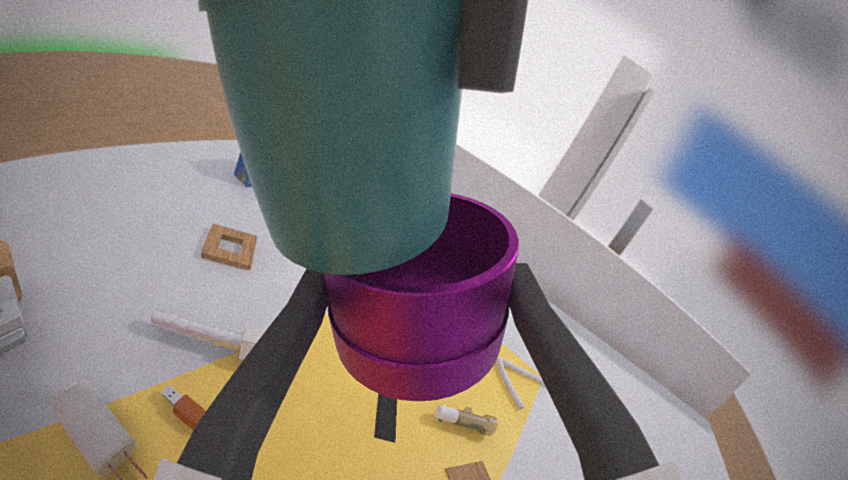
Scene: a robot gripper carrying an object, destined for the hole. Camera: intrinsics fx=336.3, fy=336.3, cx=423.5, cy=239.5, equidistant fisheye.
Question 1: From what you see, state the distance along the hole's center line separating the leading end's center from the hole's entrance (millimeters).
8

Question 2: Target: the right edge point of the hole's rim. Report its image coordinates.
[504, 225]

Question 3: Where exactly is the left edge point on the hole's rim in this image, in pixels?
[329, 232]

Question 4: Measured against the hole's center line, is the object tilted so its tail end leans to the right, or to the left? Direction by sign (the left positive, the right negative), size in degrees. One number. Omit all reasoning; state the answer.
0.9

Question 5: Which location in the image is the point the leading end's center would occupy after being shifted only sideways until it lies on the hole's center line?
[419, 204]

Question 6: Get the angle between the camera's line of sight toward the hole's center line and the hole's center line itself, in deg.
60.4

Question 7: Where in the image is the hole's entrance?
[419, 228]

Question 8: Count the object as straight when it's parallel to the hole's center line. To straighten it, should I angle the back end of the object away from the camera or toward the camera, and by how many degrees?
Away from the camera, 9.2 degrees

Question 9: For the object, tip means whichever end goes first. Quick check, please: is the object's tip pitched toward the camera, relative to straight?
No

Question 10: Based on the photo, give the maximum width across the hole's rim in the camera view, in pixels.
180

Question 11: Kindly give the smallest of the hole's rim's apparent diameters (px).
93

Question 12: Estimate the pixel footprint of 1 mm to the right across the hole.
3.1

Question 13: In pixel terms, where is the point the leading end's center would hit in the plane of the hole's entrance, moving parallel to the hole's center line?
[359, 233]

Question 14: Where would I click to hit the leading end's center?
[357, 208]

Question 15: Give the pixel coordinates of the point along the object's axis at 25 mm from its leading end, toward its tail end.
[348, 131]
